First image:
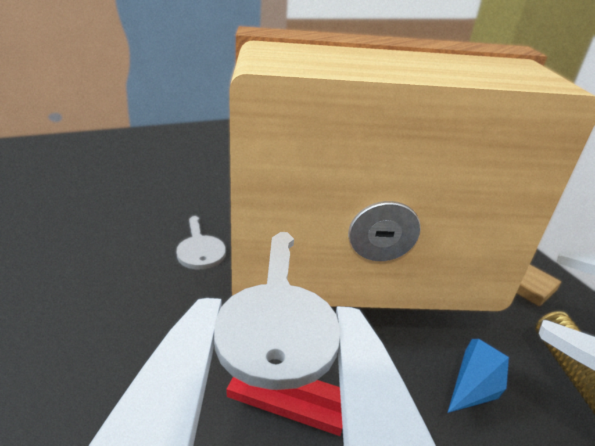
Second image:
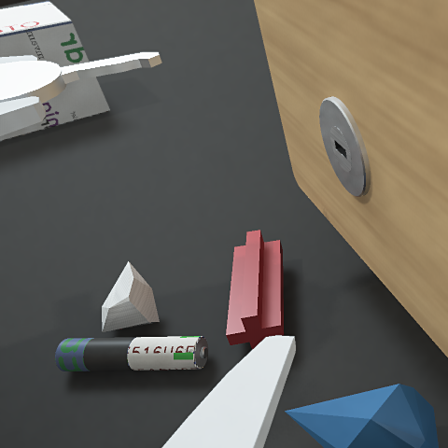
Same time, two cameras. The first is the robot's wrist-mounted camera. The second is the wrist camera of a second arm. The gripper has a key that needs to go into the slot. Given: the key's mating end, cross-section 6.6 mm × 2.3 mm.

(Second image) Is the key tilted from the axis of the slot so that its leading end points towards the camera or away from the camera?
towards

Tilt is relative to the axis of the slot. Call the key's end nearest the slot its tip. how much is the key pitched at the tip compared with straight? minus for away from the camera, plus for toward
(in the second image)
+3°
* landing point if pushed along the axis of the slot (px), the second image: (273, 34)
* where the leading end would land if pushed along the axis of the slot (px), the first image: (283, 182)
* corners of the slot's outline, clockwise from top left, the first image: (376, 230), (394, 231), (393, 237), (375, 236)
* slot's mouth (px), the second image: (340, 149)
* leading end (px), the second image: (160, 57)
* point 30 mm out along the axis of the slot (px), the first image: (402, 288)
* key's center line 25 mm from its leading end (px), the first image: (279, 295)

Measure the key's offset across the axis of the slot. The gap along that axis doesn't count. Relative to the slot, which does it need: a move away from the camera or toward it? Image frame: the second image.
toward

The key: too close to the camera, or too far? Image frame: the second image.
Too far
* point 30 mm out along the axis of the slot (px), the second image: (228, 184)
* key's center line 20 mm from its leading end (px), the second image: (76, 73)
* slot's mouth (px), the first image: (384, 234)
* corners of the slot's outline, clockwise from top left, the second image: (334, 139), (345, 149), (347, 159), (335, 148)
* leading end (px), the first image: (283, 235)
